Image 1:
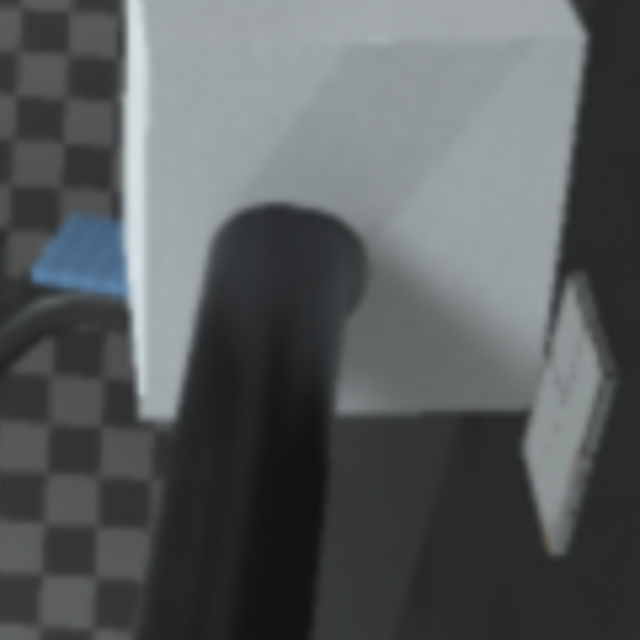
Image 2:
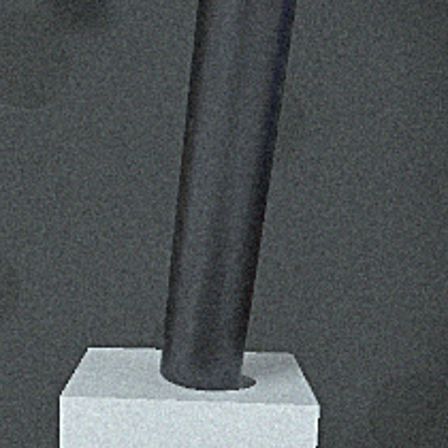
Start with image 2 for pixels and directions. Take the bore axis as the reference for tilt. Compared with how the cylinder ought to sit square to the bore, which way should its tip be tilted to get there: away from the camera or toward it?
Toward it

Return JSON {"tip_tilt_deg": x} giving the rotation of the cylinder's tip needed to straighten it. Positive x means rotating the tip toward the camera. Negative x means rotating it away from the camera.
{"tip_tilt_deg": 11}

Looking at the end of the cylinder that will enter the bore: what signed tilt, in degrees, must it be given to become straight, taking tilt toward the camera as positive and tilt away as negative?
11°

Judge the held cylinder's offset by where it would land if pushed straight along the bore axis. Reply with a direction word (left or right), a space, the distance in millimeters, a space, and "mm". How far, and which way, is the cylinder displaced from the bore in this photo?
left 2 mm

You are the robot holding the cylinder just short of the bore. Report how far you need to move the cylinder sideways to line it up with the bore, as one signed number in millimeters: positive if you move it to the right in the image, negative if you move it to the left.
+2 mm

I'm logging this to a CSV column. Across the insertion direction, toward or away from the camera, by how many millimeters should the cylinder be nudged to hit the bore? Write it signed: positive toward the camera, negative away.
-1

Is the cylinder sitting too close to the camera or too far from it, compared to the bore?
Too close

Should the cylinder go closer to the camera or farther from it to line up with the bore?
Farther

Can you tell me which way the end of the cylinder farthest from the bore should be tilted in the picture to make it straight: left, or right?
Left

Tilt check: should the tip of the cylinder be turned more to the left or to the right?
right
